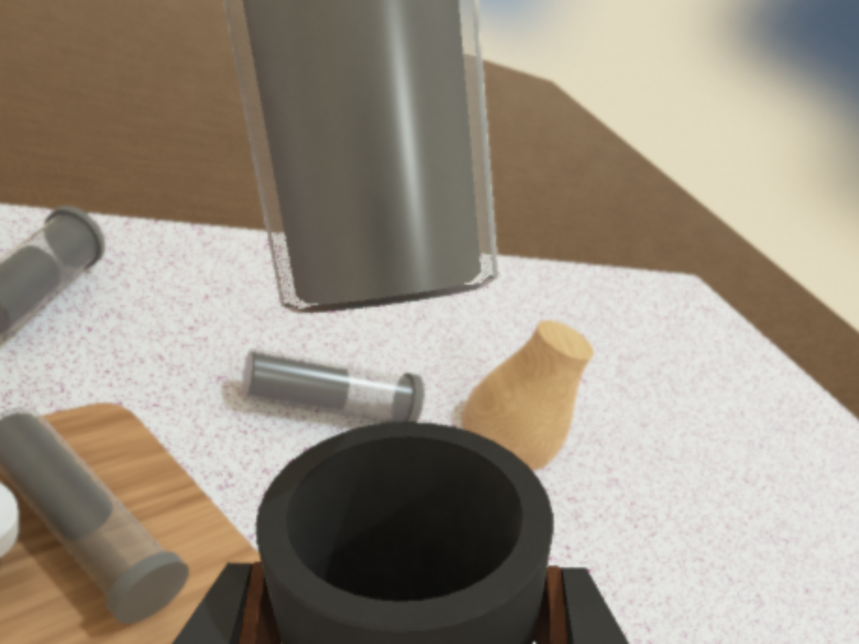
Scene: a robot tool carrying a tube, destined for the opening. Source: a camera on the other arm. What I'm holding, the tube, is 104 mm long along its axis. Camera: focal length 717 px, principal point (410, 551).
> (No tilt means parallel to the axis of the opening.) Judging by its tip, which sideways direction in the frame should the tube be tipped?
Left
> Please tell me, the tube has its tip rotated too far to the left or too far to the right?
Too far to the right.
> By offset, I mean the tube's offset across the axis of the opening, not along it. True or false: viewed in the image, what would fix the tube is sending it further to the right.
True
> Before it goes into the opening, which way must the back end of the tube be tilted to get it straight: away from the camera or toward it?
The back end must be tilted 24.1° toward the camera.
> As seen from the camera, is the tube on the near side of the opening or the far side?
far
